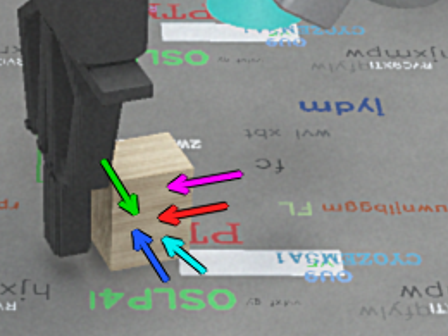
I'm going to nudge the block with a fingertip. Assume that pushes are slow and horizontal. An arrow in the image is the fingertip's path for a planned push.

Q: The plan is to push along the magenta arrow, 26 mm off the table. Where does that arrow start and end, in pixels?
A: From [239, 174] to [171, 186]

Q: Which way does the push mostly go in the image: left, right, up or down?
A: left

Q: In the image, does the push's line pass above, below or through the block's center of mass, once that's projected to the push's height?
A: Through it

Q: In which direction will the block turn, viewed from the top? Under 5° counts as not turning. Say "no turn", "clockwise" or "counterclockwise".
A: no turn
